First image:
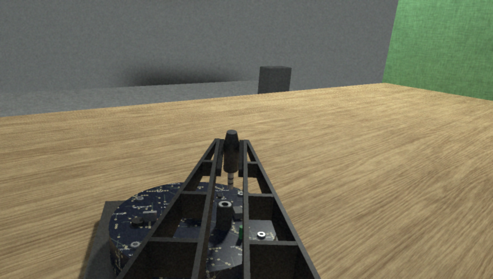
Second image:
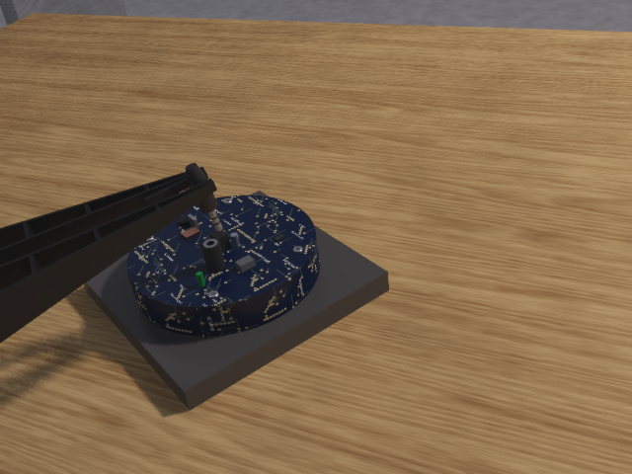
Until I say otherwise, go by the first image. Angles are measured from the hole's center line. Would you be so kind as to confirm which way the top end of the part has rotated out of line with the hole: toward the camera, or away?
Toward
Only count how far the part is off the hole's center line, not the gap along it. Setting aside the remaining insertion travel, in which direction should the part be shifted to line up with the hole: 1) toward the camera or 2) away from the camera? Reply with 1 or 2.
1
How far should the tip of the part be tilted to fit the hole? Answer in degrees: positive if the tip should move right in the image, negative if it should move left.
-2.1°
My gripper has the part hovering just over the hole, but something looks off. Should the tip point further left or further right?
Further left.
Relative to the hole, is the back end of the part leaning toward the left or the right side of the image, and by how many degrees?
Toward the left side, 2.1 degrees
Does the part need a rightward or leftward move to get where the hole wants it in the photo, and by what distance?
Leftward, 3 mm
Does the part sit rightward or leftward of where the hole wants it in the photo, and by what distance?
Rightward, 3 mm
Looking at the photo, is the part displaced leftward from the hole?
No
